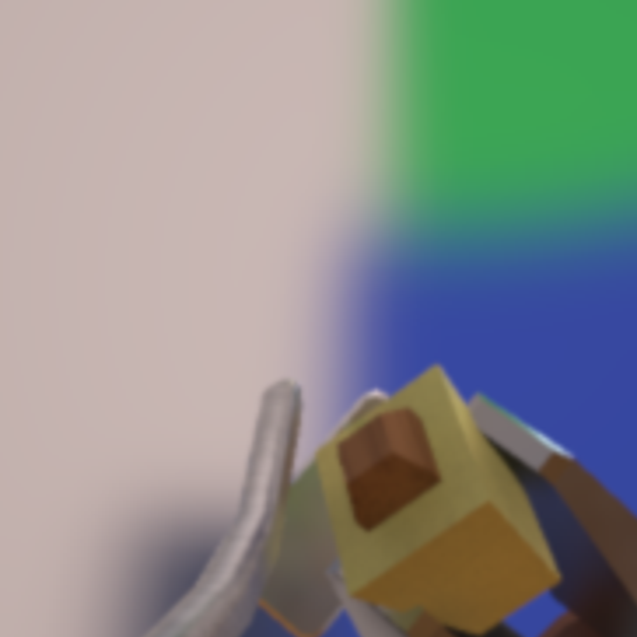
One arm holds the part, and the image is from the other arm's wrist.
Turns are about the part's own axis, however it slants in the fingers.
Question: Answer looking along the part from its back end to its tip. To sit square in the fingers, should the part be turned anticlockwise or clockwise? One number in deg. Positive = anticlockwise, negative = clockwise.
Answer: -27
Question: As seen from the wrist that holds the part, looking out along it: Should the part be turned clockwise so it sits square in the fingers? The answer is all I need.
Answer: yes
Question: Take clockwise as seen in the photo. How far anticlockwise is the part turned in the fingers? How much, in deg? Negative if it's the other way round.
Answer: -27
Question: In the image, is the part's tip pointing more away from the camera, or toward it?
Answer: toward
